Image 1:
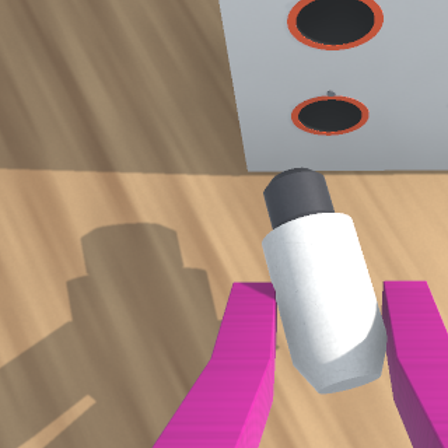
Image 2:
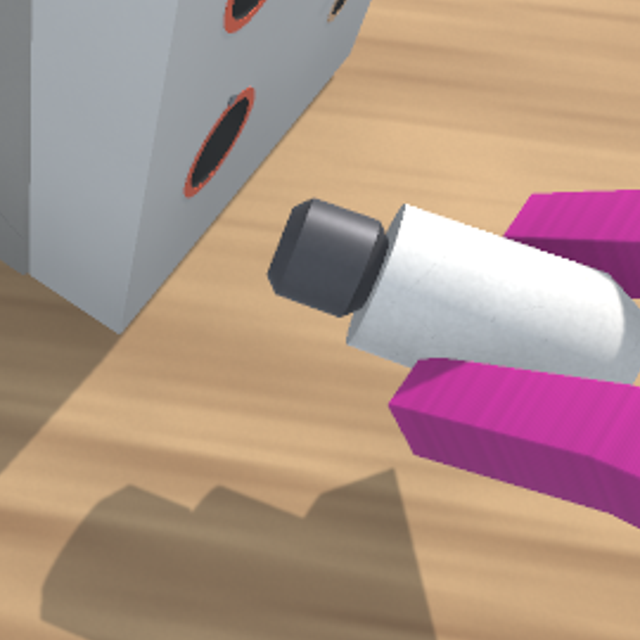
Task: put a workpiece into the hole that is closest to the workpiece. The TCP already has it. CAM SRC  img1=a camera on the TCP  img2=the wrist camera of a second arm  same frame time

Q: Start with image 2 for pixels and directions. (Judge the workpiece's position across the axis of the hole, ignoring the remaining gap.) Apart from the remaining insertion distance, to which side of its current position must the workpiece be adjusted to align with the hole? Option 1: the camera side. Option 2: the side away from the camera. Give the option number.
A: 2

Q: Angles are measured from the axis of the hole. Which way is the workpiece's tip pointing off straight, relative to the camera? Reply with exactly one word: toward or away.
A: toward

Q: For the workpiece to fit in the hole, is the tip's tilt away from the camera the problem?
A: No

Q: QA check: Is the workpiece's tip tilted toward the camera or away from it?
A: The tip is tilted 8° toward the camera.

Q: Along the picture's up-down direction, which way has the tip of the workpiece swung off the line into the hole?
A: Downward

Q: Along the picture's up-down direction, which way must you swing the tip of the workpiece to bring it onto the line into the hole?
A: Upward

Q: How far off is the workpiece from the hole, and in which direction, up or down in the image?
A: 7 mm down

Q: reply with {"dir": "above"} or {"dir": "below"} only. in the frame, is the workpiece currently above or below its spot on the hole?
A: {"dir": "below"}
